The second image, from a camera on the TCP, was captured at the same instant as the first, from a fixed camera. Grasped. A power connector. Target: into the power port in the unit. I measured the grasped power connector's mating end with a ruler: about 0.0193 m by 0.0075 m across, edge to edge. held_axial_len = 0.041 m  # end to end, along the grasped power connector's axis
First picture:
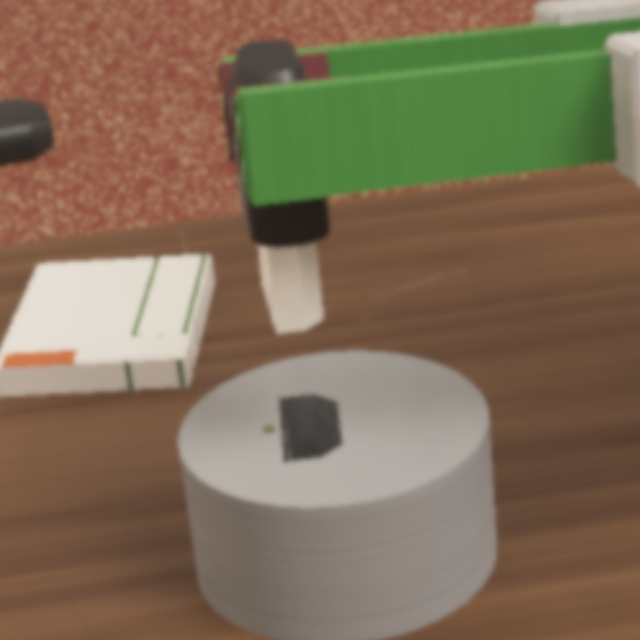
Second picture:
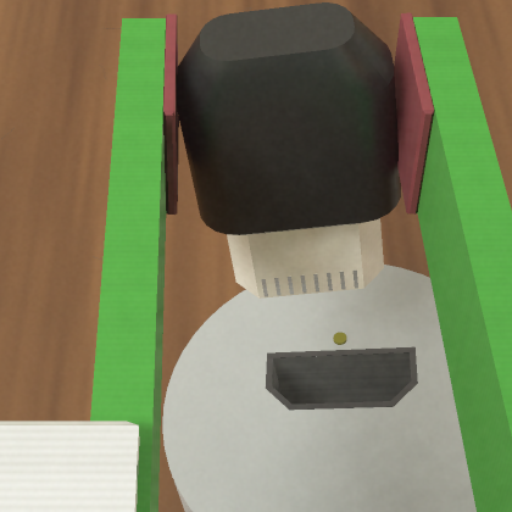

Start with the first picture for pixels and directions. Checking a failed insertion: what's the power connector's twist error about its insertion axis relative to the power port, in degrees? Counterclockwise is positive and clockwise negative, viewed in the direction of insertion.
4.9°
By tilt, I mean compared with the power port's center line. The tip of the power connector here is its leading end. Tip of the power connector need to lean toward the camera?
No
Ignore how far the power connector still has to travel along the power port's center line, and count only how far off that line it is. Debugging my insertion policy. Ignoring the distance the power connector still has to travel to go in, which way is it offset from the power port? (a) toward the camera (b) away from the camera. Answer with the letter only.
a
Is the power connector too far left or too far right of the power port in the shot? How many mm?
Left, 0.6 mm
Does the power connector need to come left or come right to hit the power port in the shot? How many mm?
Right, 0.6 mm
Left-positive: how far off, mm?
0.6 mm
